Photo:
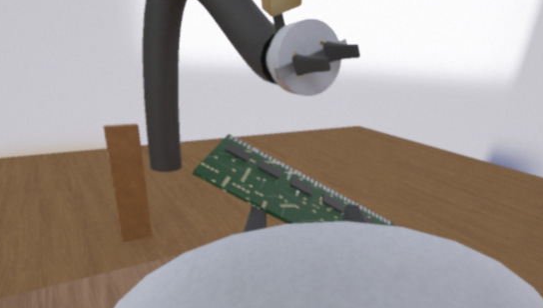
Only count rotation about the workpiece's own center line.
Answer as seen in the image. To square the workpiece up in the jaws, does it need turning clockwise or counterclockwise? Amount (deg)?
counterclockwise, 26°
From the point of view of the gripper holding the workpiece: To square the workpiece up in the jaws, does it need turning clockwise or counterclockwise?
counterclockwise
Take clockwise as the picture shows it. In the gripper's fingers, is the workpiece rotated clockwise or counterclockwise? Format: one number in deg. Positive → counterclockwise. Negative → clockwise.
-26
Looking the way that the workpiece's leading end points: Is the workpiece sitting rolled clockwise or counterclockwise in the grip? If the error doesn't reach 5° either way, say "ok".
clockwise
